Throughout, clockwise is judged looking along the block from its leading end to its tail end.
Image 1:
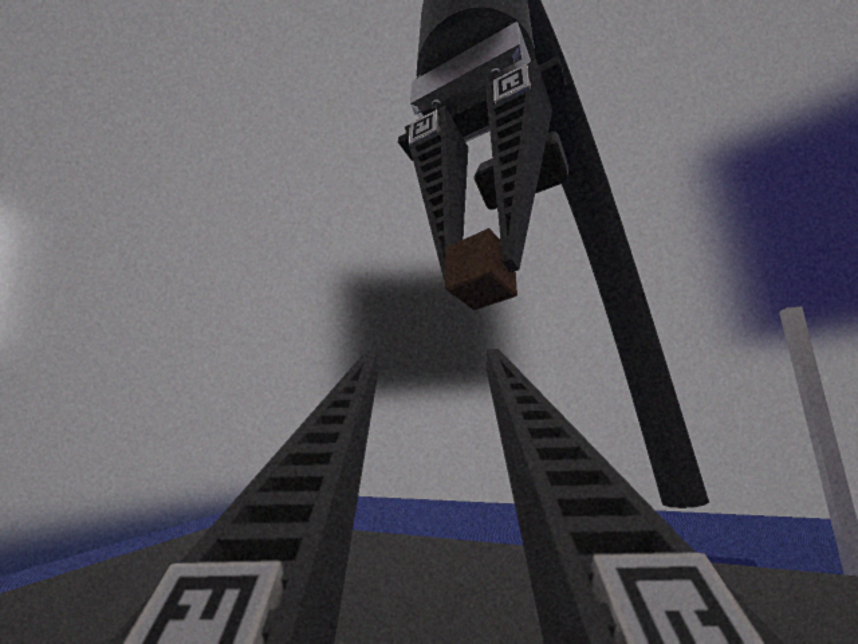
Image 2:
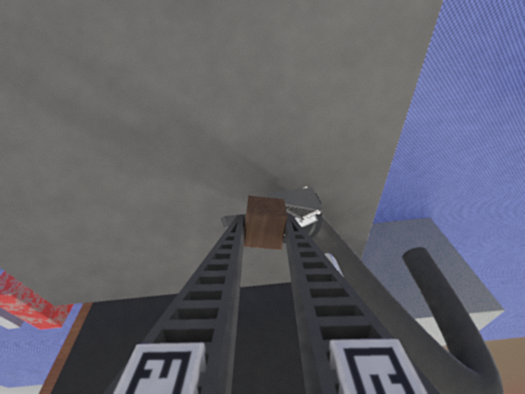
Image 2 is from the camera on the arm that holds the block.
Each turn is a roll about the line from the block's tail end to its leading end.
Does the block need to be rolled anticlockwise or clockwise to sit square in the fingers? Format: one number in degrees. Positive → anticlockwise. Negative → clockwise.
-8
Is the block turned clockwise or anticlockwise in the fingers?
Anticlockwise
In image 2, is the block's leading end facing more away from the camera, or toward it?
Away
